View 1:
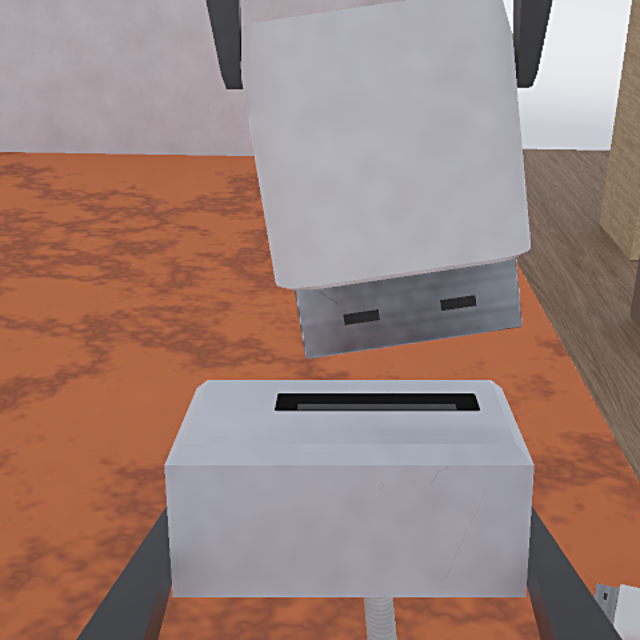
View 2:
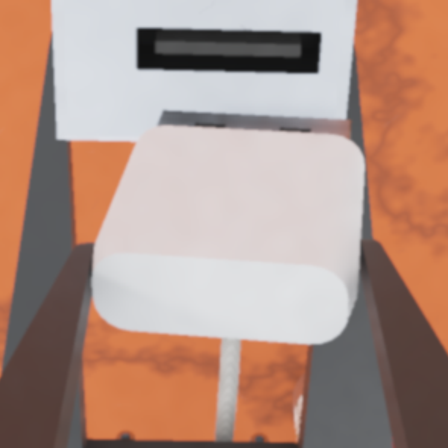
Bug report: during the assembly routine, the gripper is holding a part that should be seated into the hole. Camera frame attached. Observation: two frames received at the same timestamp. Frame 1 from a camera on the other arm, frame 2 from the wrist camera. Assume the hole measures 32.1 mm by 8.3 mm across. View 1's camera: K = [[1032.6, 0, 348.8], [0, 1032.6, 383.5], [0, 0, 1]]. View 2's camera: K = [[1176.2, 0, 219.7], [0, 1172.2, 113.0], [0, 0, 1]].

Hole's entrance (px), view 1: (376, 401)
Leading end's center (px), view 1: (411, 336)
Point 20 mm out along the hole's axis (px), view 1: (378, 279)
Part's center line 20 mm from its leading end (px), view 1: (394, 201)
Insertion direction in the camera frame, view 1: [0.00, 0.95, 0.33]
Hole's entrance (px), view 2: (228, 51)
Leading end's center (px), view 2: (255, 134)
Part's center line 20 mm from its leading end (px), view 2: (241, 196)
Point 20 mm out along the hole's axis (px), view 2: (229, 105)
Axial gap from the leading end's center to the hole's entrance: 13.4 mm
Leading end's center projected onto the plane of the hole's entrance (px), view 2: (253, 96)
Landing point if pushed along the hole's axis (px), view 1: (409, 422)

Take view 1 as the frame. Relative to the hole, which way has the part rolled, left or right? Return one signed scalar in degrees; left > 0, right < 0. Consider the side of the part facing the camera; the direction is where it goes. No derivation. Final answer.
-3

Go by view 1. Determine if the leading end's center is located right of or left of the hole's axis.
Right

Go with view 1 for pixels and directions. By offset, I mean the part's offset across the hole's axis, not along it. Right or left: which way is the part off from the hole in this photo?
It's off to the right.

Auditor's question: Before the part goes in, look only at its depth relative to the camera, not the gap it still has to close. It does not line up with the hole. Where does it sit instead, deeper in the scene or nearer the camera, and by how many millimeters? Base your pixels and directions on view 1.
Nearer the camera, 8.6 mm

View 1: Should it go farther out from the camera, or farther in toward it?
Farther out from the camera, 8.6 mm.

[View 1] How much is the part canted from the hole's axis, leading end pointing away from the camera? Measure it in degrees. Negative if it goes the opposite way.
0

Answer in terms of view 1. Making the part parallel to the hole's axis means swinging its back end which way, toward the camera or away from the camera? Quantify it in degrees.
0°
